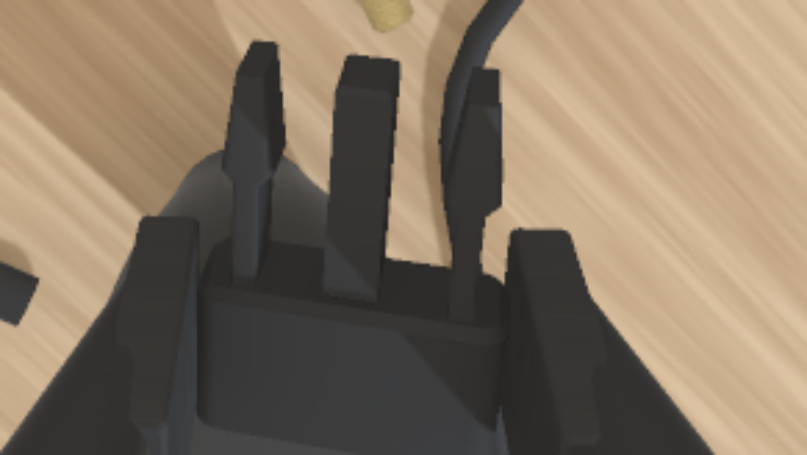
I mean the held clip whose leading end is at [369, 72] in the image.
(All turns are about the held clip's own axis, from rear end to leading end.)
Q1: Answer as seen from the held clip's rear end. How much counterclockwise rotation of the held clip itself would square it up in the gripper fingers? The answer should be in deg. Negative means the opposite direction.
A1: -9.4

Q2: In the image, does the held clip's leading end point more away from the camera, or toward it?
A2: Toward

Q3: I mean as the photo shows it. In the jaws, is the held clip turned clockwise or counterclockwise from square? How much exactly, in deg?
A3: Clockwise, 9.4°

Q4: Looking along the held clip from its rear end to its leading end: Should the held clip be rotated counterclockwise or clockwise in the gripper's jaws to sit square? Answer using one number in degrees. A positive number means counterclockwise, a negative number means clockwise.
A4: -9.4

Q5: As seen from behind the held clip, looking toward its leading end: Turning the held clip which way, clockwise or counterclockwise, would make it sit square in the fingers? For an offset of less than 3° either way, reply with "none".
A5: Clockwise
